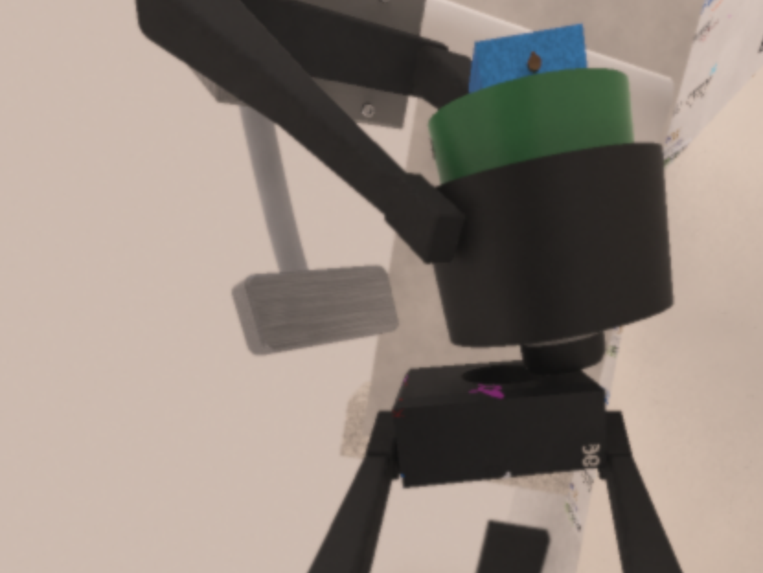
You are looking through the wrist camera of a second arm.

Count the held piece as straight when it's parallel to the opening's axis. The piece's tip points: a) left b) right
b
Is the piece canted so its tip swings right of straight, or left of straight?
Right
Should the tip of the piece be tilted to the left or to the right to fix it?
The tip should be tilted to the left.
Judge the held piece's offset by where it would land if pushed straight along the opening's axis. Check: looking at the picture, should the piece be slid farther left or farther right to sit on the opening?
Farther left
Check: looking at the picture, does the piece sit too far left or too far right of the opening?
Too far right
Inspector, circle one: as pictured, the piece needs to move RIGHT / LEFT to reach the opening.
Left
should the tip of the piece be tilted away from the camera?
no
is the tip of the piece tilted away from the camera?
yes
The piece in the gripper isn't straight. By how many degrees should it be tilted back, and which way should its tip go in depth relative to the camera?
2.0°, tip toward the camera
